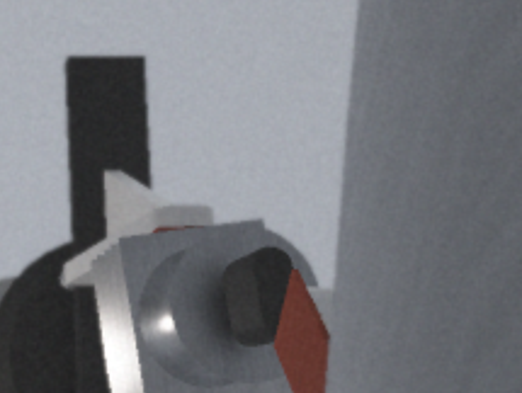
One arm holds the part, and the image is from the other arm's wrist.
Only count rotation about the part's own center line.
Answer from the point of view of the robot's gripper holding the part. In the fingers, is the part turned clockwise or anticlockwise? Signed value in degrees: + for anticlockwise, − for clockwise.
-7

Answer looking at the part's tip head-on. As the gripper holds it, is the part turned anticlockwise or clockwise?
Anticlockwise

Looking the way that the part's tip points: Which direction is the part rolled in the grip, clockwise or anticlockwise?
Clockwise
